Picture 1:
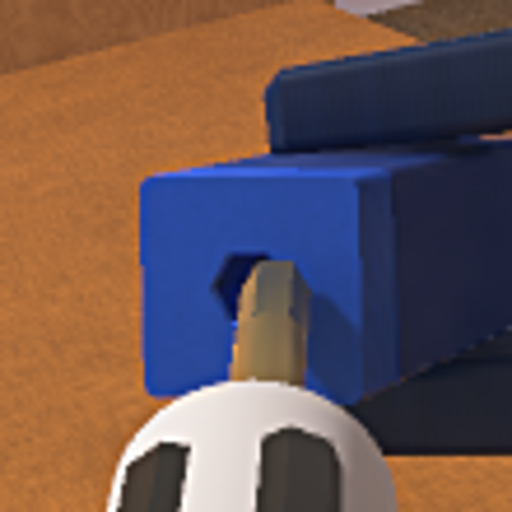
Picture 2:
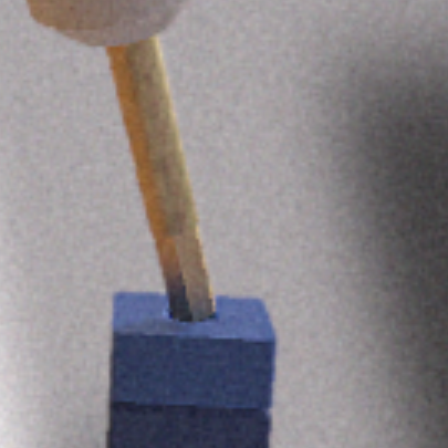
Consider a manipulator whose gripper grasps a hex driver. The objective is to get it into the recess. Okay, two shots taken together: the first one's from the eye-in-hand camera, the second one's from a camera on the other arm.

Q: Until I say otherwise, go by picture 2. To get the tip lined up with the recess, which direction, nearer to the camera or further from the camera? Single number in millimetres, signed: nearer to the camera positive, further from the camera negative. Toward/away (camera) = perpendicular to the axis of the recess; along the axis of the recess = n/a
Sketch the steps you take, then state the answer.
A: Picture 2: tip at [194, 311], recess at [191, 314]
Picture 1: tip at [276, 288], recess at [249, 289]
Let g be the gap along the axis, d the offset away from picture 2's camera, and s the offset to the right in picture 2
s ≈ 0.3 mm
In picture 2 it looks 0.3 mm out along the axis: 0.97 g + 0.25 d = 0.3
In picture 1 it looks -1.8 mm out along the axis: 0.41 g + 0.86 d - 0.31 s = -1.8
Solving: g = 0.9 mm, d = -2.4 mm
So: -2.4

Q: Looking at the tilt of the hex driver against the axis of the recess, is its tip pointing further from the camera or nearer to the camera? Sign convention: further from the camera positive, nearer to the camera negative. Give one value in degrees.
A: 21

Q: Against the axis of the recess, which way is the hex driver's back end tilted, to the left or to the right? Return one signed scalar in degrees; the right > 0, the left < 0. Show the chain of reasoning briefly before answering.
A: Tip at [194, 311]
20 mm back along its center line: [151, 128]
If it were straight, that would be at [205, 102]
The difference has a component of 51.1 px to the left
At about 11.12 px/mm, that's 51.1 / 11.12 = 4.6 mm
Its back end leans asin(4.6 / 20) = 13° that way, so its tip points to the right
So: -13

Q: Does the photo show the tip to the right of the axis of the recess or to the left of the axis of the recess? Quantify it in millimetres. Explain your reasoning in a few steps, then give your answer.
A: Tip at [194, 311], recess at [191, 314]
Gap along the axis ≈ 0.9 mm
Pushed straight in, it lands at [194, 320]
Its miss has a component of 3.3 px to the right
Scale that way ≈ 10.49 px/mm
Offset = 3.3 / 10.49 = 0.3 mm
So: Right, 0.3 mm

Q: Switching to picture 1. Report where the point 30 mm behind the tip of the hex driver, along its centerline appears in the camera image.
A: [256, 485]

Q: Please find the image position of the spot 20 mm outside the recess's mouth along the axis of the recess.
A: [119, 329]

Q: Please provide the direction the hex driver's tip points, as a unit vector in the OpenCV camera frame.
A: [0.00, -0.26, 0.97]

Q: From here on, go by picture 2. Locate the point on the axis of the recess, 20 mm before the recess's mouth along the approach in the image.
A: [201, 109]

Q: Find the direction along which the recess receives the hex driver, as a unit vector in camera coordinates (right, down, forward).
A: [-0.02, 0.98, 0.19]

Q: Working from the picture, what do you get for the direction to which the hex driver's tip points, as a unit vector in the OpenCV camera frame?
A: [0.26, 0.85, 0.47]

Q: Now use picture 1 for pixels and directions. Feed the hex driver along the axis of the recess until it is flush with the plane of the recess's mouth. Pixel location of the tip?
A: [281, 286]
